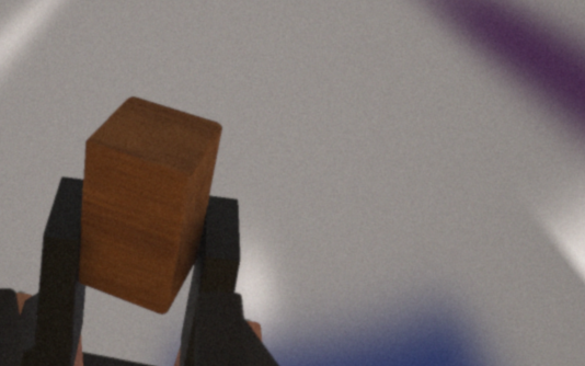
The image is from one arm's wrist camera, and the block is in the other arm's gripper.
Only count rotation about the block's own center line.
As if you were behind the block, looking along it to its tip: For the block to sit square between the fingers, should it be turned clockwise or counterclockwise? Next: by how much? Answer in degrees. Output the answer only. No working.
clockwise, 18°
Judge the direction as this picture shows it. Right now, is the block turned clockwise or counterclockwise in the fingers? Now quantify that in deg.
clockwise, 18°
